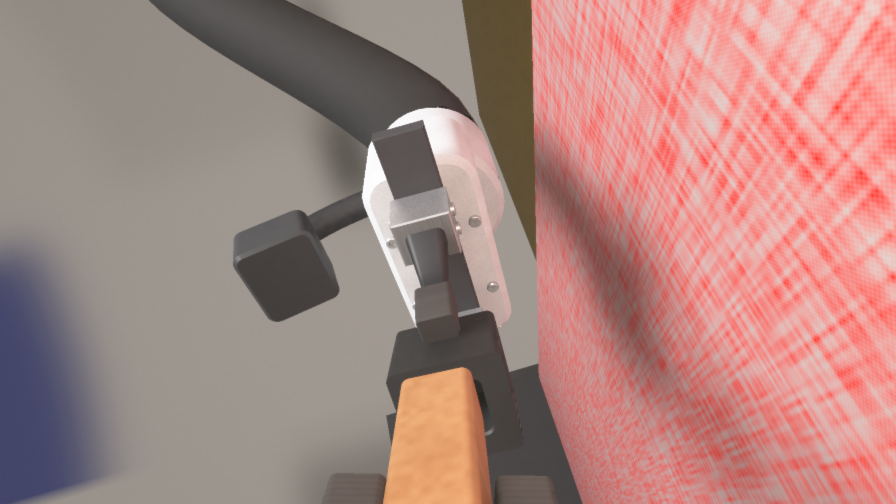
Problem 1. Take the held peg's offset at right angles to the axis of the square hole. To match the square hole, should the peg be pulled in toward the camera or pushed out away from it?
Pushed out

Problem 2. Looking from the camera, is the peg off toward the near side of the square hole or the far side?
Near side

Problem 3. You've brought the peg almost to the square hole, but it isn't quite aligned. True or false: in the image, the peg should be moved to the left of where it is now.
False

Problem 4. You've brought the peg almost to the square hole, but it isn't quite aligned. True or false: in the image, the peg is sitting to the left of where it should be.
True
